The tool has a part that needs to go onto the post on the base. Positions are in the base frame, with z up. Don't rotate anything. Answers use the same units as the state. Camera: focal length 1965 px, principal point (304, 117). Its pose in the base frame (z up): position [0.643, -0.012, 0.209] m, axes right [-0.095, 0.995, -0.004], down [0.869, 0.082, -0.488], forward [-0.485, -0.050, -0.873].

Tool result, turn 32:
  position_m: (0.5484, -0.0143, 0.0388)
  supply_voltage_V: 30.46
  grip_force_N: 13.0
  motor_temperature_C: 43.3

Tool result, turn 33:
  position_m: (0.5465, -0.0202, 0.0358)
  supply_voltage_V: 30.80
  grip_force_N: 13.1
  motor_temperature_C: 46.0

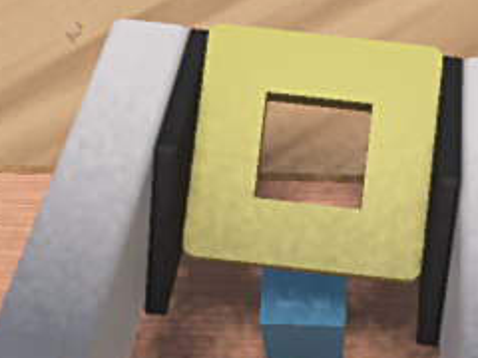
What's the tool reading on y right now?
-0.0202 m

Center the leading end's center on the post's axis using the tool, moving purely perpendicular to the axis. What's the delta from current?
(0.0054, -0.0009, -0.0012)
